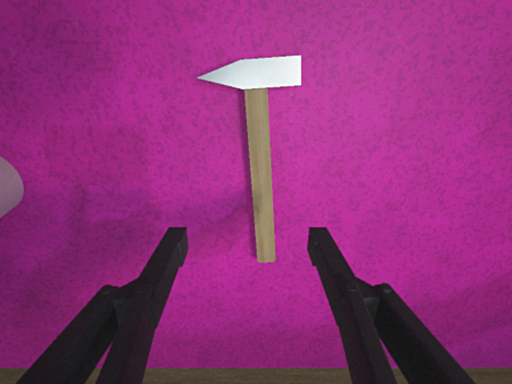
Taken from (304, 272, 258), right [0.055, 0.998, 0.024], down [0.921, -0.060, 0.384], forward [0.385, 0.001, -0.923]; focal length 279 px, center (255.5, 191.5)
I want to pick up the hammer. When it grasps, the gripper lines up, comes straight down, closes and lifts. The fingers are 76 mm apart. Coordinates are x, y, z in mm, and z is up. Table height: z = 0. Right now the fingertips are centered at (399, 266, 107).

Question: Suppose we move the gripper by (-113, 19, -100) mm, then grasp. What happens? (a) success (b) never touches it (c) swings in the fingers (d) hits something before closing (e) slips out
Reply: e

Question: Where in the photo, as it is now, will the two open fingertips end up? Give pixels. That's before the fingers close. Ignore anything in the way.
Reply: (215, 49) and (309, 51)
